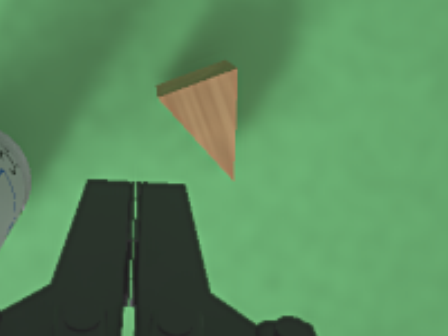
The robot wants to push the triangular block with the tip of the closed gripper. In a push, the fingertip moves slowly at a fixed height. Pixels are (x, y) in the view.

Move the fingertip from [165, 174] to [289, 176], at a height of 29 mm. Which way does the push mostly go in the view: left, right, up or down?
right

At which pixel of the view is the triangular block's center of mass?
[205, 108]

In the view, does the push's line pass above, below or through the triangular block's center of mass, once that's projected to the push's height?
Below it

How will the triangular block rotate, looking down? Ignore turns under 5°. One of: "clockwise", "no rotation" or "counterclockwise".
counterclockwise
